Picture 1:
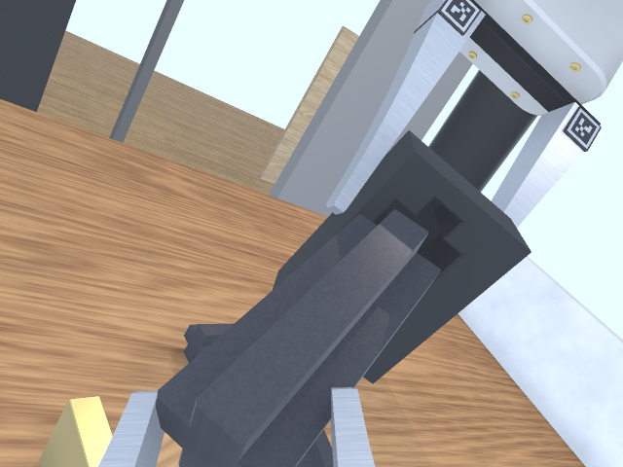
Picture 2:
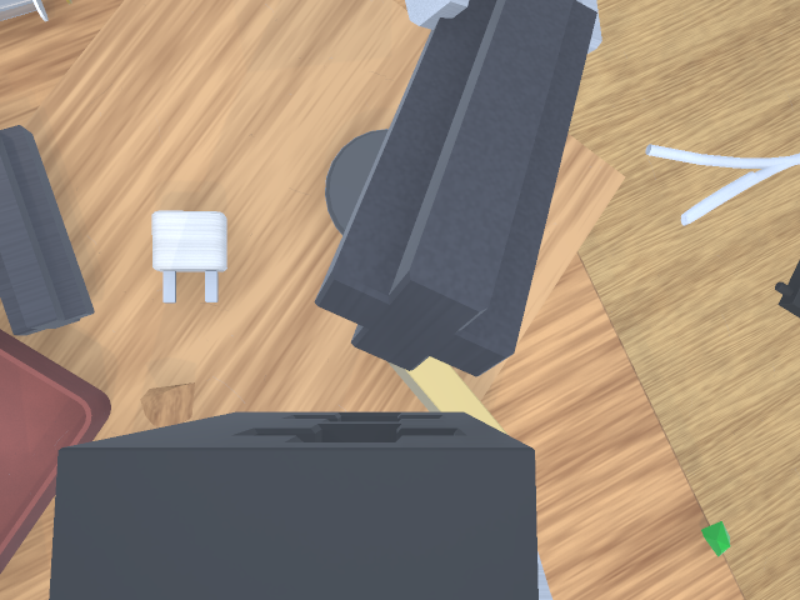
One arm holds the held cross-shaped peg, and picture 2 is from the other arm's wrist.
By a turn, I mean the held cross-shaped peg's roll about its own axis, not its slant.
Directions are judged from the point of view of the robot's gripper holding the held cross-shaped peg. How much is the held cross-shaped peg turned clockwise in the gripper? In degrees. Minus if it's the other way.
+20
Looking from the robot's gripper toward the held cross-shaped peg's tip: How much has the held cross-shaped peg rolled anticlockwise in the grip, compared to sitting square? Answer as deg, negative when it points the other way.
-20
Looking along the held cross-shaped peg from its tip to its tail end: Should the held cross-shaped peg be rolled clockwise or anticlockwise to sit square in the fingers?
Clockwise
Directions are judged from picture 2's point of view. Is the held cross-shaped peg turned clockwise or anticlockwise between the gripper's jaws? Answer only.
Anticlockwise
